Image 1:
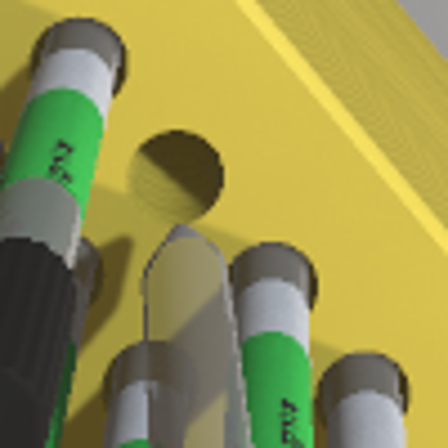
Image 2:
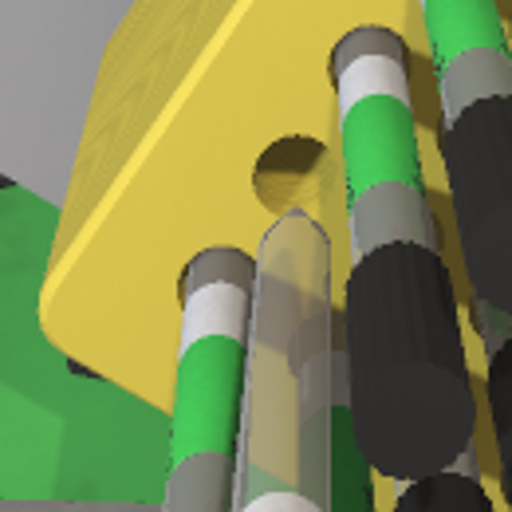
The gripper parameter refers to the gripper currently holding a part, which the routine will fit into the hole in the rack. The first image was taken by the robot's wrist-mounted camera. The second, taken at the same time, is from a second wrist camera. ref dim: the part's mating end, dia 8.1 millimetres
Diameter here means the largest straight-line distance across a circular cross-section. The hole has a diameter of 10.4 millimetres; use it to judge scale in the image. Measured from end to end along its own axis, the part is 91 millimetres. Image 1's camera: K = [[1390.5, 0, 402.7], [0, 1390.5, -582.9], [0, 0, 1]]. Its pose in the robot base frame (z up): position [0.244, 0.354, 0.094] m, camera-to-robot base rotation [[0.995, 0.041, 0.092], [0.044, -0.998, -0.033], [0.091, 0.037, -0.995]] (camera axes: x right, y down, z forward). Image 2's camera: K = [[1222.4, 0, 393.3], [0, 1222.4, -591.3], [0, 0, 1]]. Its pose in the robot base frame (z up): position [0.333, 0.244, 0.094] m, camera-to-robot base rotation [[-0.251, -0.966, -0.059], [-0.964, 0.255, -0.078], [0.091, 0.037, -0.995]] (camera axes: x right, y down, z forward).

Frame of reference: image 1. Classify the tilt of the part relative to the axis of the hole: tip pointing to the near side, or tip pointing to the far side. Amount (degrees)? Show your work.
Tip at [180, 232]
20 mm back along its center line: [193, 373]
If it were straight, that would be at [164, 377]
The difference has a component of 4.6 px to the near side
At about 11.42 px/mm, that's 4.6 / 11.42 = 0.4 mm
Its tail end leans asin(0.4 / 20) = 1° that way, so its tip points to the far side
Final answer: far side, 1°

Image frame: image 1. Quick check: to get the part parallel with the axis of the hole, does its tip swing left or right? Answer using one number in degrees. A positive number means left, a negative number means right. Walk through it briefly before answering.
Tip at [180, 232]
20 mm back along its center line: [193, 373]
If it were straight, that would be at [164, 377]
The difference has a component of 28.6 px right
At about 11.7 px/mm, that's 28.6 / 11.7 = 2.4 mm
Its tail end leans asin(2.4 / 20) = 7° that way, so its tip points left
Final answer: -7
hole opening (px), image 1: [175, 178]
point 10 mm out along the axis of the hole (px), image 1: [167, 236]
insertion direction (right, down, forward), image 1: [-0.09, -0.04, 1.00]
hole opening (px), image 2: [295, 176]
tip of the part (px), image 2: [296, 216]
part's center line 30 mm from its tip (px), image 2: [286, 407]
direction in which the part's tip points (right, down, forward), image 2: [-0.05, 0.08, 1.00]
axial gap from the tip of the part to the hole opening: 8.7 mm
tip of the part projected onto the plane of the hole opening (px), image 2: [296, 166]
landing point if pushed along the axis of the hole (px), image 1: [186, 181]

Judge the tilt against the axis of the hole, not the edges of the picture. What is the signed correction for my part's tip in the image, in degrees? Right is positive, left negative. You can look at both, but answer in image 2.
-2°

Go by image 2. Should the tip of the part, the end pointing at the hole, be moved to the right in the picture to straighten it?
No

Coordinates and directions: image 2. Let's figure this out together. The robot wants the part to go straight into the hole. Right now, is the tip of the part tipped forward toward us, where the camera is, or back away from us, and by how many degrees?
Back away from us, 7 degrees.
